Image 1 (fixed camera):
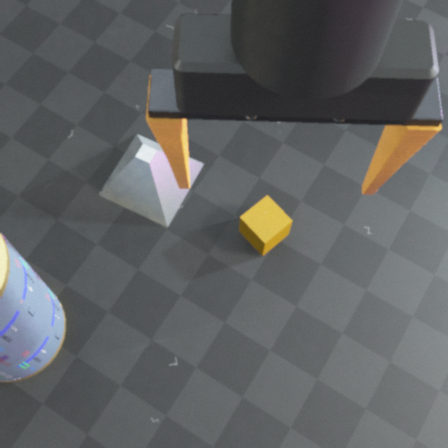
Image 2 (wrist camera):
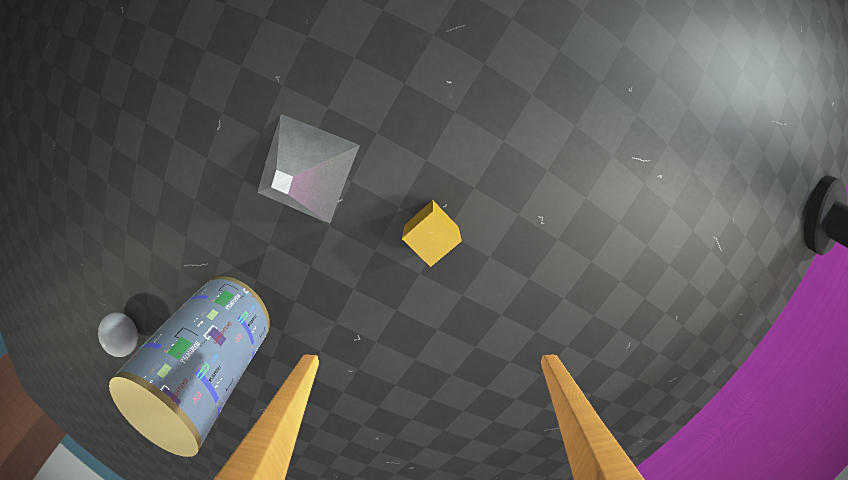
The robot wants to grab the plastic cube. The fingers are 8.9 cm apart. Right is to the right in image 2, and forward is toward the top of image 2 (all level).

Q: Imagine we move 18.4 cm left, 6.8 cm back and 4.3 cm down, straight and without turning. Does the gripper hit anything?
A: Yes.
